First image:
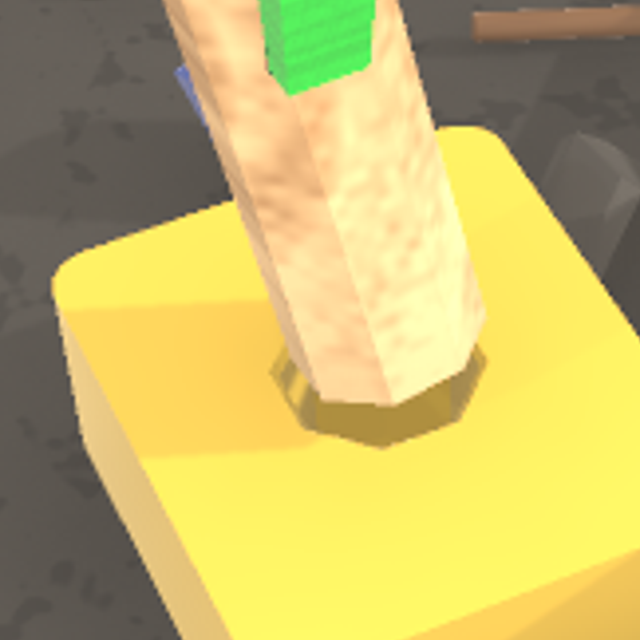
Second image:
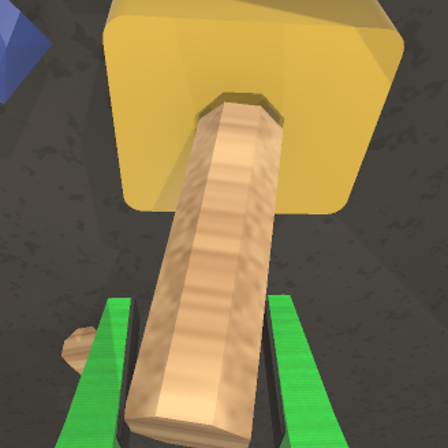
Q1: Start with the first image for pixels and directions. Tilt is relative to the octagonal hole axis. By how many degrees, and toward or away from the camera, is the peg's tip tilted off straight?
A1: 7 degrees, toward the camera.

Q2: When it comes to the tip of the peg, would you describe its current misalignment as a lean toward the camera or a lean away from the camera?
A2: Toward

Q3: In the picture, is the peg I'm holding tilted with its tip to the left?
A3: No

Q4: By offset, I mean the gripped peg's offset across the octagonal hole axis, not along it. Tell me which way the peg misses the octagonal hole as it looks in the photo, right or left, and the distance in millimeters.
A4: Right, 1 millimeter

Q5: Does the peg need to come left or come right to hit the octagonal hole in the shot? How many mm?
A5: Left, 1 mm

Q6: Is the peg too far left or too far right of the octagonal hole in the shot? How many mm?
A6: Right, 1 mm
